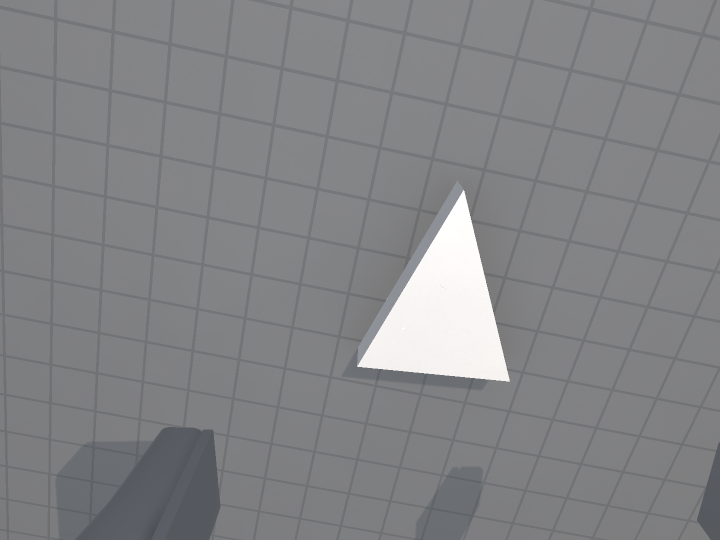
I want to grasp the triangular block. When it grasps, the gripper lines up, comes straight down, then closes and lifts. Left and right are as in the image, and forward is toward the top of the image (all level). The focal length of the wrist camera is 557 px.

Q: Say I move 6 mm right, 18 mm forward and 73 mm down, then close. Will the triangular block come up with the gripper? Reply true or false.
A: true

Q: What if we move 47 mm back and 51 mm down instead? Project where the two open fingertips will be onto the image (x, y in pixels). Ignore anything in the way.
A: (272, 479) and (583, 487)
